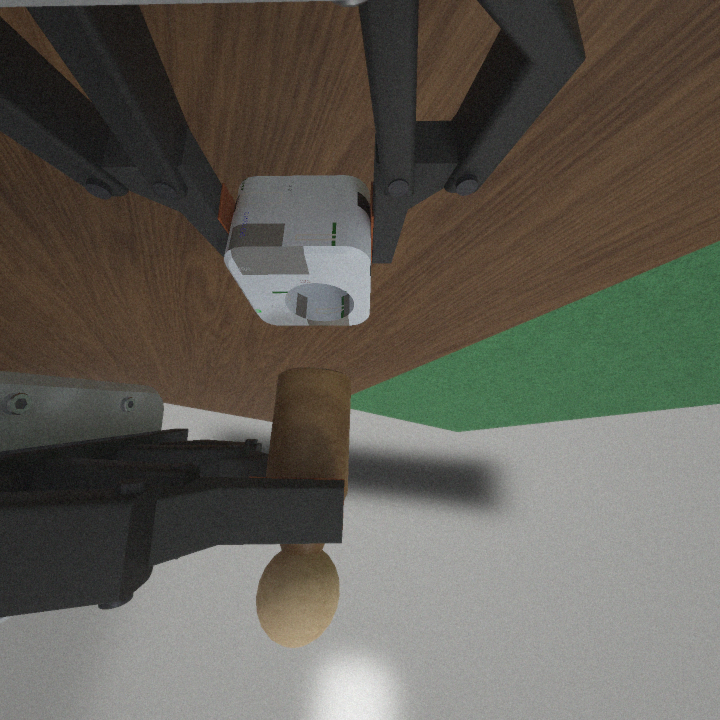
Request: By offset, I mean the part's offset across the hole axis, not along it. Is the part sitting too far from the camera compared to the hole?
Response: Yes
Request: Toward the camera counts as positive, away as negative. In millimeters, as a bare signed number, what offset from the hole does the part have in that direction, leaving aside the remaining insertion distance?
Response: -3
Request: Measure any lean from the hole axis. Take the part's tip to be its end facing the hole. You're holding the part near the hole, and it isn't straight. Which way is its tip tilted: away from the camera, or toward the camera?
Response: toward
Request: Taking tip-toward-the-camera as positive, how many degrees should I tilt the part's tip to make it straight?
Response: -2 degrees
